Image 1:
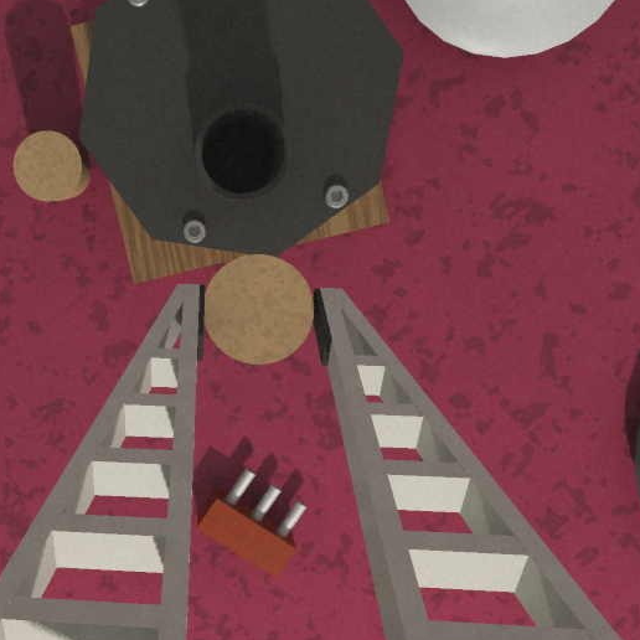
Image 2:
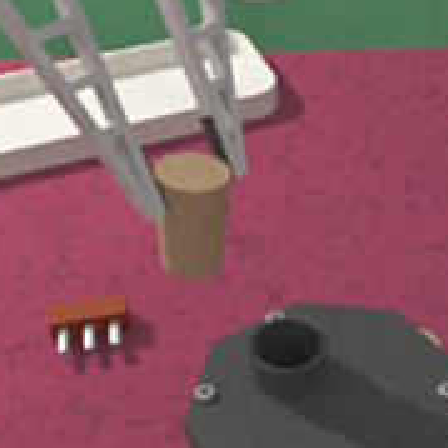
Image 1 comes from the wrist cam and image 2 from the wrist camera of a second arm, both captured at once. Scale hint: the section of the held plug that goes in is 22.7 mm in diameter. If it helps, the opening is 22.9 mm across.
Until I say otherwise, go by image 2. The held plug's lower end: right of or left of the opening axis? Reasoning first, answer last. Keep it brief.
Lower end at [192, 261], opening at [287, 343]
Gap along the axis ≈ 16.4 mm
Pushed straight in, it lands at [199, 298]
Its miss has a component of 81.2 px left
Scale that way ≈ 2.92 px/mm
Offset = 81.2 / 2.92 = 27.8 mm
Answer: left

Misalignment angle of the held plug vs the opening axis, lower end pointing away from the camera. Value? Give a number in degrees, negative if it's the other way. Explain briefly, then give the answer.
If it were straight, the held plug would be seen about 52° from end-on
It's seen about 55° from end-on
Its back end leans 55 - 52 = 3° farther from the camera, so its lower end points closer to the camera
Answer: -3

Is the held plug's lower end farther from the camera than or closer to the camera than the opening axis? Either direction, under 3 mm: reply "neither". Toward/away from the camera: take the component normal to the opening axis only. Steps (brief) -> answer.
Lower end at [192, 261], opening at [287, 343]
Gap along the axis ≈ 16.4 mm
Pushed straight in, it lands at [199, 298]
Its miss has a component of 56.6 px farther from the camera
Scale that way ≈ 1.97 px/mm
Offset = 56.6 / 1.97 = 28.7 mm
Answer: farther

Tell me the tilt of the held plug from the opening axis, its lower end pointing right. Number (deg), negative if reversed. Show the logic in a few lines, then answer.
Lower end at [192, 261]
30 mm back along its center line: [192, 181]
If it were straight, that would be at [178, 185]
The difference has a component of 14.5 px right
At about 3.22 px/mm, that's 14.5 / 3.22 = 4.5 mm
Its back end leans asin(4.5 / 30) = 9° that way, so its lower end points left
Answer: -9

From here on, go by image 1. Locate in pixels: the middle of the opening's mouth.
[242, 151]

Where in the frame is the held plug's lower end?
[268, 299]

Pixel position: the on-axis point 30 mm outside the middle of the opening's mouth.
[249, 139]

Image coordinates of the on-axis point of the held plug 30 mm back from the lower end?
[258, 308]

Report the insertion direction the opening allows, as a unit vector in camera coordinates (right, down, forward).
[0.07, -0.13, 0.99]

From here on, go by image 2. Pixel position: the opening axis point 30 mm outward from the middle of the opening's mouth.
[281, 273]

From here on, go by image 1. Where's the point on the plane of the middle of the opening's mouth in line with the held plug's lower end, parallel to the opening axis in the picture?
[263, 293]
